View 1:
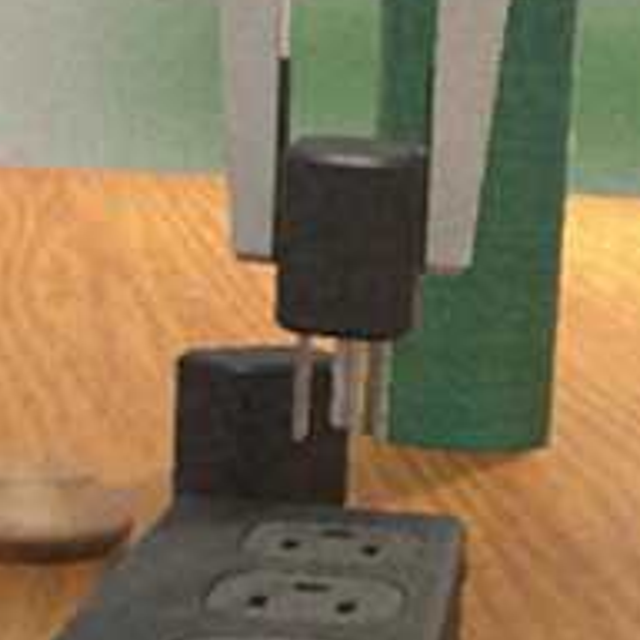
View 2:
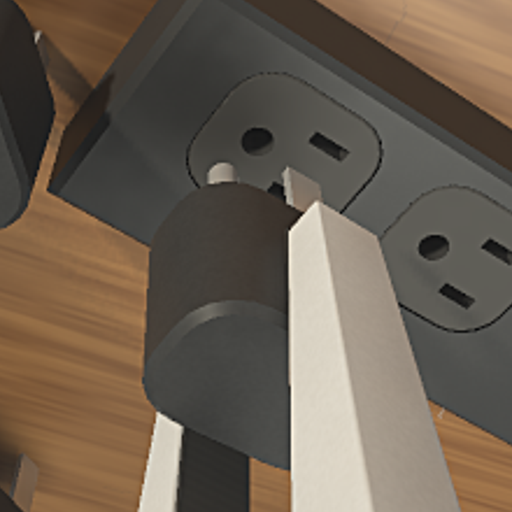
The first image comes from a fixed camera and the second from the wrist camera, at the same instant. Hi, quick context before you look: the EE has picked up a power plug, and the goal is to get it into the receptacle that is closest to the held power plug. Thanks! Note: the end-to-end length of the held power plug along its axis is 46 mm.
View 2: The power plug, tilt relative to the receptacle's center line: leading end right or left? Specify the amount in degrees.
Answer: 2.5° left
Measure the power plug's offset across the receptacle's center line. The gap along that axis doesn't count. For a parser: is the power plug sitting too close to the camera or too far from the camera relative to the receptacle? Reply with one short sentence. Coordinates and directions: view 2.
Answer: It is too close to the camera.
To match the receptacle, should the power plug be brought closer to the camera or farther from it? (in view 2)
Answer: Farther
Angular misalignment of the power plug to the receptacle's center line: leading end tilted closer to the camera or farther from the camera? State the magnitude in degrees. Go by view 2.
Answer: 1.1° closer
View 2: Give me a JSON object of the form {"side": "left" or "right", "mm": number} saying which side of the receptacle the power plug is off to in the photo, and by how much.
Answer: {"side": "left", "mm": 5.6}
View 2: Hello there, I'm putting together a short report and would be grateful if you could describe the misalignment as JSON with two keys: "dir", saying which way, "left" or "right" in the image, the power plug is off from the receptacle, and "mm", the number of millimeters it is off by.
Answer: {"dir": "left", "mm": 5.6}
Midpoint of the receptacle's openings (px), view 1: (333, 541)
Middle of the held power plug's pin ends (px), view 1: (341, 434)
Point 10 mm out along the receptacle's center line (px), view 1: (336, 480)
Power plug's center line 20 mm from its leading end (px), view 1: (348, 311)
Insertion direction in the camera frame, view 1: [-0.07, 0.96, 0.27]
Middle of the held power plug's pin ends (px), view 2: (252, 190)
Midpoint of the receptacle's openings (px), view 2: (284, 158)
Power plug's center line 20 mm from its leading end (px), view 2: (259, 267)
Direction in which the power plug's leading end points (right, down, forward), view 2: [-0.07, -0.47, 0.88]
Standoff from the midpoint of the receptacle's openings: 16.3 mm
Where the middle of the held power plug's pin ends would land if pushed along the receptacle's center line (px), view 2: (252, 139)
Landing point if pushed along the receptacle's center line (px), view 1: (337, 532)
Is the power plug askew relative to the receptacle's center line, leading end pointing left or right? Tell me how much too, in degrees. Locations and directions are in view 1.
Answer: 0.4° left
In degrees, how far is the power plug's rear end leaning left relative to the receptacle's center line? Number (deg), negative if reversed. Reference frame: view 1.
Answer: -0.4
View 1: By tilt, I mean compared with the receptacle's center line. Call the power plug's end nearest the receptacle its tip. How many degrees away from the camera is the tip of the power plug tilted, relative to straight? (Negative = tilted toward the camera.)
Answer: 2.7°
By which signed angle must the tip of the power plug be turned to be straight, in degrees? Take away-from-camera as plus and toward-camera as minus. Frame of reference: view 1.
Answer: -2.7°
